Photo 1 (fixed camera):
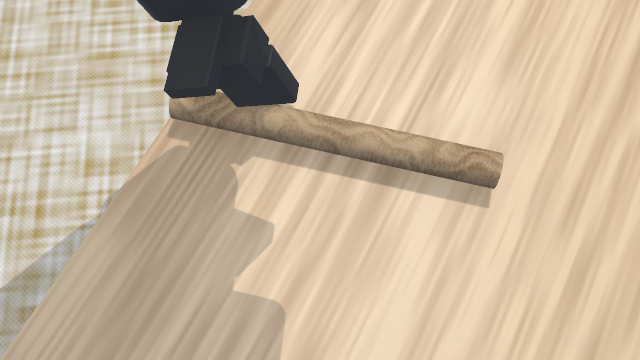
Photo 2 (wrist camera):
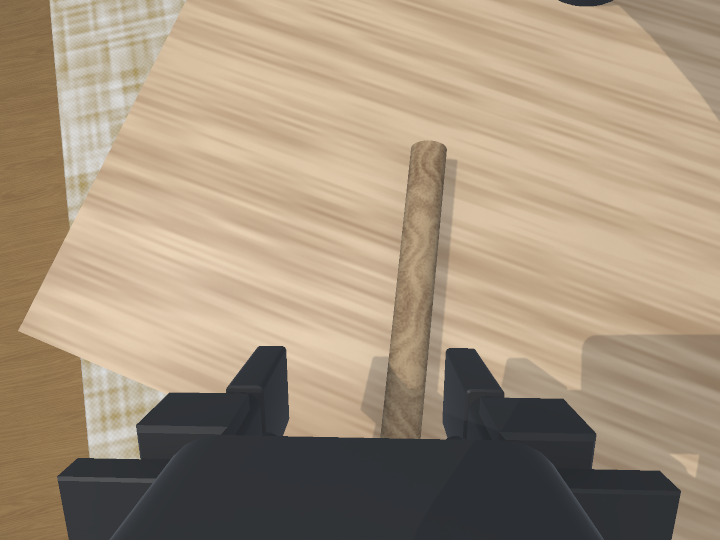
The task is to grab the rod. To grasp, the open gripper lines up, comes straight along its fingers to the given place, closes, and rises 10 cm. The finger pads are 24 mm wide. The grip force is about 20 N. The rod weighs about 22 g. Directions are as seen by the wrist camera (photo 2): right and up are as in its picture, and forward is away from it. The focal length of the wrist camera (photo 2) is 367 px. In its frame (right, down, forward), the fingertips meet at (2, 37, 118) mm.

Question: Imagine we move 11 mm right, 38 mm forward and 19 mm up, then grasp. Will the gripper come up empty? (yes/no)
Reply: yes

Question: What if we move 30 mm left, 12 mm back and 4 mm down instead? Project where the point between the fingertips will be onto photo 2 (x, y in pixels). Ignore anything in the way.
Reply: (262, 413)

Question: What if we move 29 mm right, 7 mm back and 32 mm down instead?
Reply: (461, 498)
